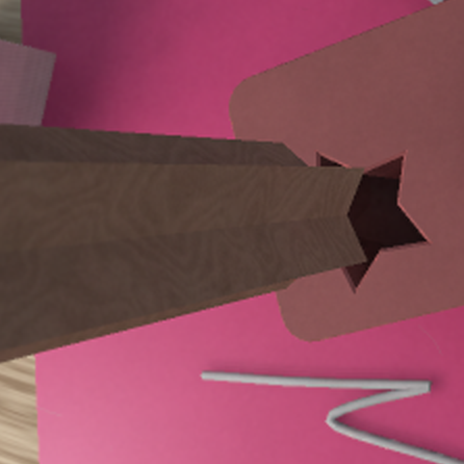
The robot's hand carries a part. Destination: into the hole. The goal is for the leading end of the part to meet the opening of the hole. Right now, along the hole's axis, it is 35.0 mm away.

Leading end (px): [306, 215]
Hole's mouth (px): [357, 215]
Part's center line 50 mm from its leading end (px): [202, 226]
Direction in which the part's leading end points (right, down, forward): [0.46, -0.07, 0.88]
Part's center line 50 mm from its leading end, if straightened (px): [205, 215]
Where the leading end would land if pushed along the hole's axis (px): [355, 215]
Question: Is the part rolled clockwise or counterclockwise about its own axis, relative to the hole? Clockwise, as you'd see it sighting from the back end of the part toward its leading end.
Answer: Clockwise
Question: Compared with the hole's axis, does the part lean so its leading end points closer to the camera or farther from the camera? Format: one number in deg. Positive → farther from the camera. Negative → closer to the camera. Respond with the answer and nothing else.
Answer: -1
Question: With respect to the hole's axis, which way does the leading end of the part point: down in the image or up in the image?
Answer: Up
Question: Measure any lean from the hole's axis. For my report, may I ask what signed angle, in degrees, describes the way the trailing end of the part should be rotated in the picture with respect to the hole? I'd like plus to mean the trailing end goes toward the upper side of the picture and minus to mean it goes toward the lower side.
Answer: +2°
